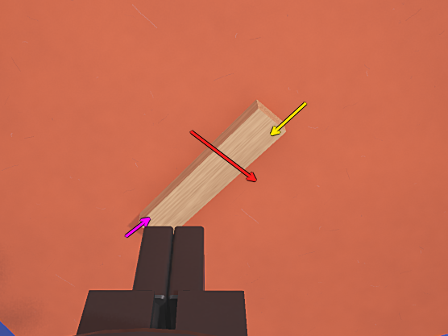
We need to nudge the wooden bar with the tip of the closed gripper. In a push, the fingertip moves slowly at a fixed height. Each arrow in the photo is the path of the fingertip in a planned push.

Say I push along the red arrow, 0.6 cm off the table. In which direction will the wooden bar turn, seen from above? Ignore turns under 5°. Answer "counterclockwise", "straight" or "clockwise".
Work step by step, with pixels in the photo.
The push goes from (191, 132) to (254, 179).
In the photo, it goes mostly right.
The center of mass is at (207, 175).
The push's line passes above the center of mass.
Pushing right, above the center of mass, turns it clockwise.
Answer: clockwise
